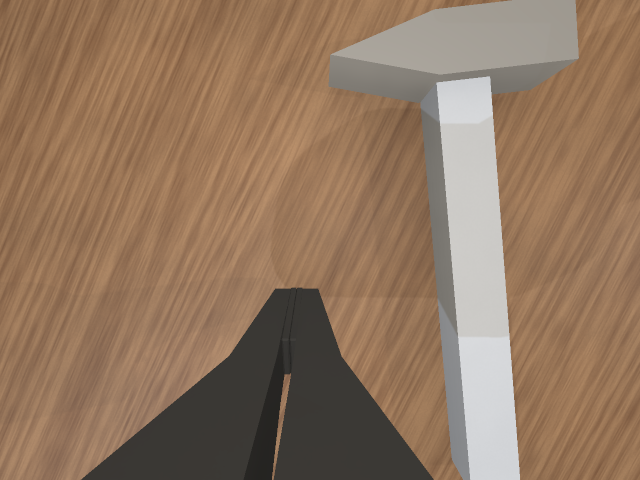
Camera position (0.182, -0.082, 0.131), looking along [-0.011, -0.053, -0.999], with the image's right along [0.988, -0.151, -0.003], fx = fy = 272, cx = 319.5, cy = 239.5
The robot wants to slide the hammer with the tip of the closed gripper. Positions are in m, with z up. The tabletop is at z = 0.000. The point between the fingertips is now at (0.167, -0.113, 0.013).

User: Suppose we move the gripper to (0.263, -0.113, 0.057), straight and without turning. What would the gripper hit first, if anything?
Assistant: Nothing

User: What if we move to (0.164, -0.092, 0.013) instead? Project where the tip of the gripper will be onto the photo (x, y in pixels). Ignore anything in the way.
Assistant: (284, 256)
